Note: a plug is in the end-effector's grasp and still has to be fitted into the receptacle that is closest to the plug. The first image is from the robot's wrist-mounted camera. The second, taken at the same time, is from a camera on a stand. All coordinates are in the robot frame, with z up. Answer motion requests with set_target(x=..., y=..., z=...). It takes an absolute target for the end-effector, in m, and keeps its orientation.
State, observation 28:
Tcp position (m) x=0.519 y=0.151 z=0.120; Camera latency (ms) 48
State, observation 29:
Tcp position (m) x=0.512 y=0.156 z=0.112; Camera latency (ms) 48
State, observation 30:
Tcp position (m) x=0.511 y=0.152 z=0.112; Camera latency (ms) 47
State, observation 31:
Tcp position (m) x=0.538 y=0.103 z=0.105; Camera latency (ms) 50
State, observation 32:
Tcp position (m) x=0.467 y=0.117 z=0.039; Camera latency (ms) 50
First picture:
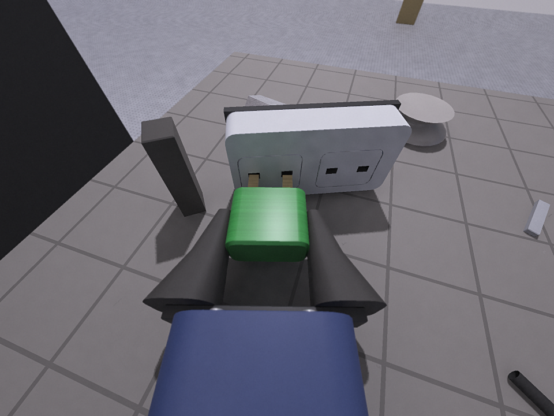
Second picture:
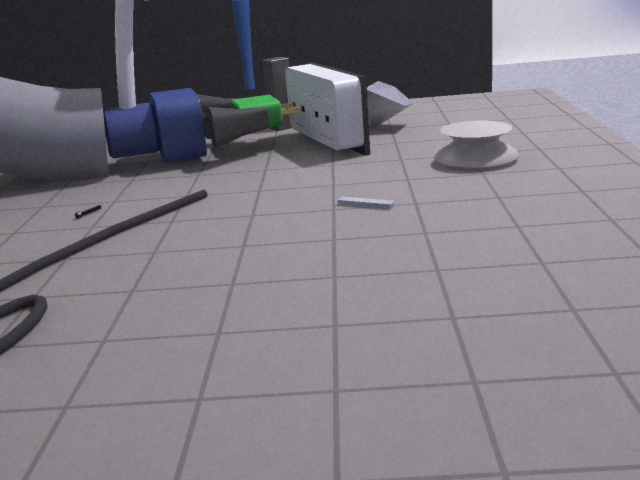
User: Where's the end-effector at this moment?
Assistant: x=0.467 y=0.117 z=0.039
